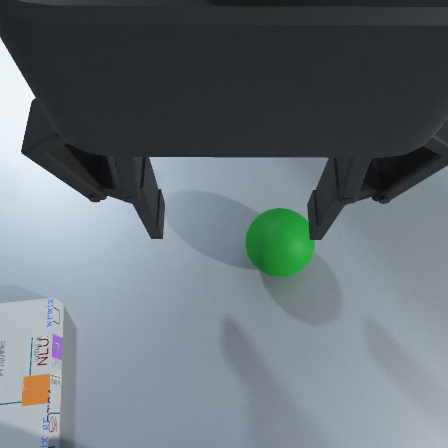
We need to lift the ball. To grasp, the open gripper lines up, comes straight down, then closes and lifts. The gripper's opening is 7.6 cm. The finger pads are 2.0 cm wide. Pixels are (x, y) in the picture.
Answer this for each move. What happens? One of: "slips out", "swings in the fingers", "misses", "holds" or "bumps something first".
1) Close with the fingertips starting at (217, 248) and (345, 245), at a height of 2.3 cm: holds
